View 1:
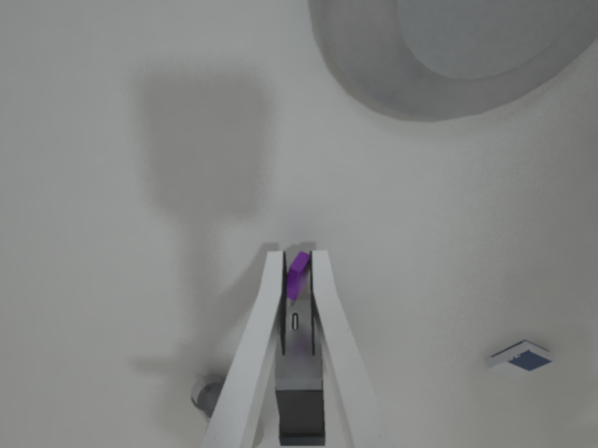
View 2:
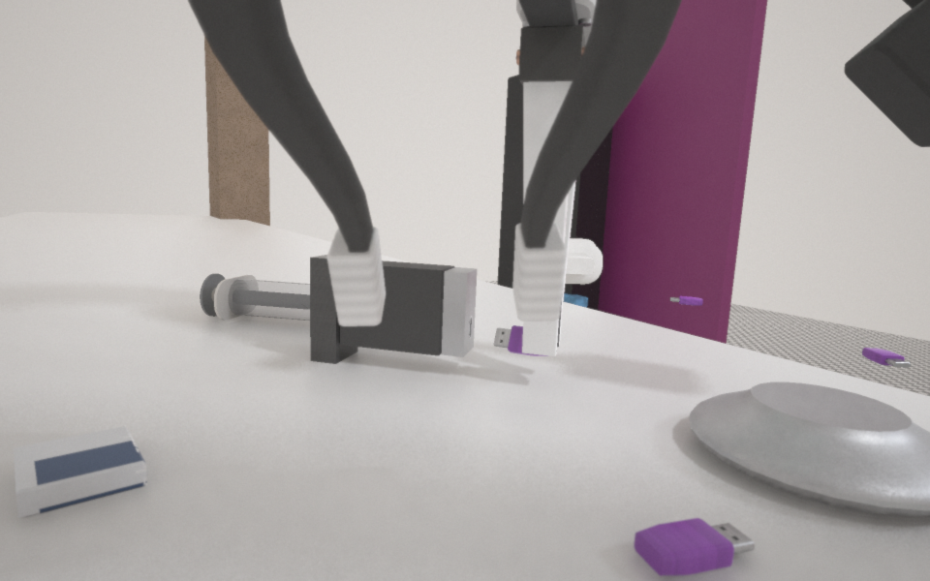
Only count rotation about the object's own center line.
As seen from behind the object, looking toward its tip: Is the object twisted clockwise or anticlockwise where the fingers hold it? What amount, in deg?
26.3 degrees clockwise
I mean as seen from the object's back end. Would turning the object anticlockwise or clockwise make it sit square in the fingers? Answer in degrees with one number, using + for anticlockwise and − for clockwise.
26.3
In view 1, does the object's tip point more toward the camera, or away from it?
away
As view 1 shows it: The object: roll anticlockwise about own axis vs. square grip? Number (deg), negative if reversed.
-26.3
